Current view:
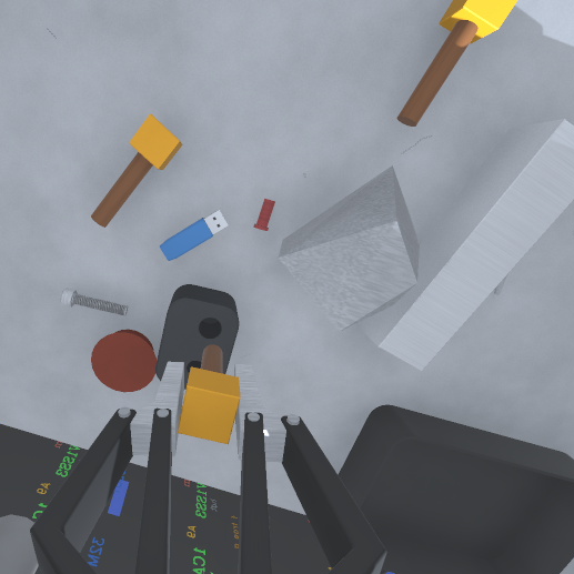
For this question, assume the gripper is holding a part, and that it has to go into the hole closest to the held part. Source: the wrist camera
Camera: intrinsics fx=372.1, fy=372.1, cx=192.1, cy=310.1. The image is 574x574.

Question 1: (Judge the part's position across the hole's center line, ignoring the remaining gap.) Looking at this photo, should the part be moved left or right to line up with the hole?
It should be moved left.
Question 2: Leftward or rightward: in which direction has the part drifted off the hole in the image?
Rightward
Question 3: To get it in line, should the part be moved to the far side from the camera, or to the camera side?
To the camera side, 7.7 mm.
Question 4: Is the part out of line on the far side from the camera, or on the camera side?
On the far side from the camera, 7.7 mm.
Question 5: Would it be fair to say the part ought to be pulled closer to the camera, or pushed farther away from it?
pulled
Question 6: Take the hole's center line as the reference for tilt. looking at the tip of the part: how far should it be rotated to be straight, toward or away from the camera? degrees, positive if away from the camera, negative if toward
-5°
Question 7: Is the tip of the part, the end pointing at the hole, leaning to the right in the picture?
Yes
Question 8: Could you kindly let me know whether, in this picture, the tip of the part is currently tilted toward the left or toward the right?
The tip is tilted toward the right.
